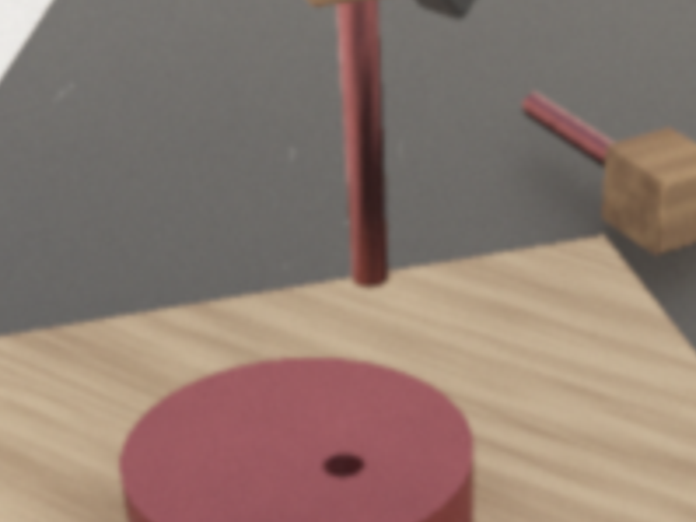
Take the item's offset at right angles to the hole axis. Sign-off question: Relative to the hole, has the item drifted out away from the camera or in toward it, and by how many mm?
Out away from the camera, 4 mm

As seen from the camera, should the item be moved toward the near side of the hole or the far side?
near

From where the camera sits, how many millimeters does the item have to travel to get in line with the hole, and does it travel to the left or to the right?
4 mm, to the left

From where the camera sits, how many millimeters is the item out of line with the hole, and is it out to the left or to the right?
4 mm, to the right
